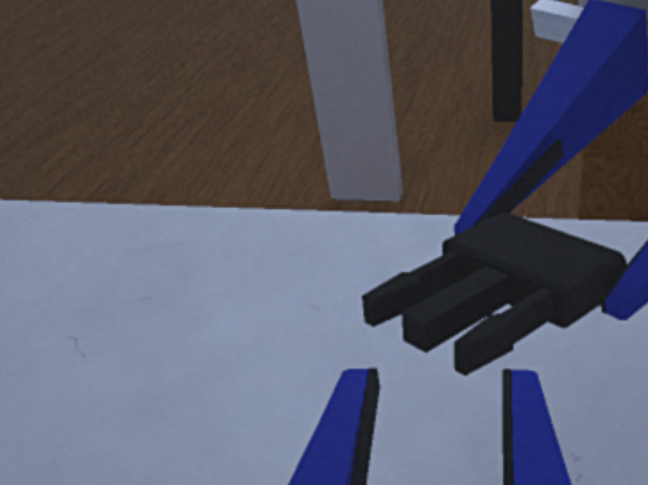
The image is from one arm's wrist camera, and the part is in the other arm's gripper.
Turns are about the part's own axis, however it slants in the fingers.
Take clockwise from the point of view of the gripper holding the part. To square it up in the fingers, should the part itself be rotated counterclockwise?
Yes
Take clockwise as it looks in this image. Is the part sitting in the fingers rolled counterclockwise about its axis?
Yes
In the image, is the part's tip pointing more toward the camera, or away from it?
Toward
